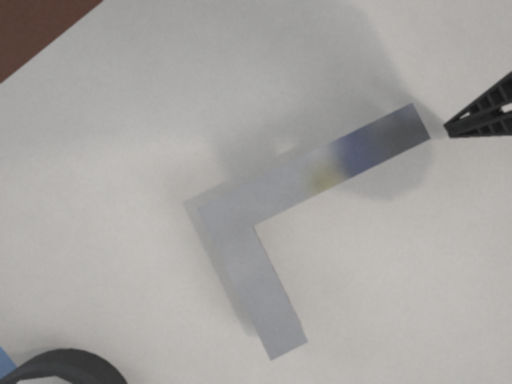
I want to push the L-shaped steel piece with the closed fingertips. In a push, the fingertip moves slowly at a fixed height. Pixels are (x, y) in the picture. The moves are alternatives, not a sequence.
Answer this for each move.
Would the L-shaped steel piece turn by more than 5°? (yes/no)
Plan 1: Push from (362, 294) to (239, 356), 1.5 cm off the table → yes
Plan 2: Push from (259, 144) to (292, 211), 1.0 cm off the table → no
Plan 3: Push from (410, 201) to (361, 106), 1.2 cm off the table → yes
